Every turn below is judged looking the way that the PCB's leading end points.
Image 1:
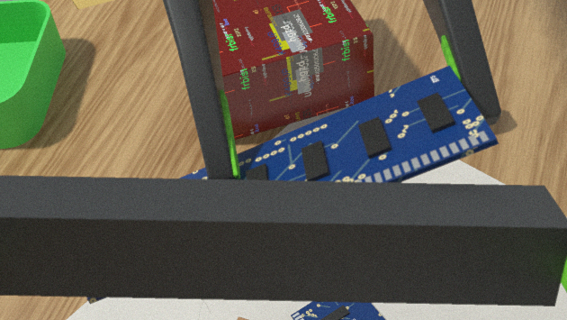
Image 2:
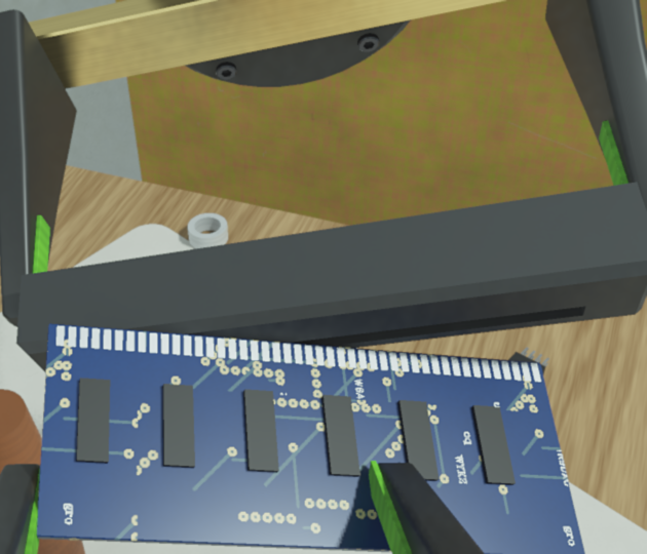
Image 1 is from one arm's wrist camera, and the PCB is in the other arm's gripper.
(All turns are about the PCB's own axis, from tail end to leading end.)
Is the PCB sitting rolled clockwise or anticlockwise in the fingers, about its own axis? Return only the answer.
clockwise
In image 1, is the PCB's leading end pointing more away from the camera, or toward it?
toward
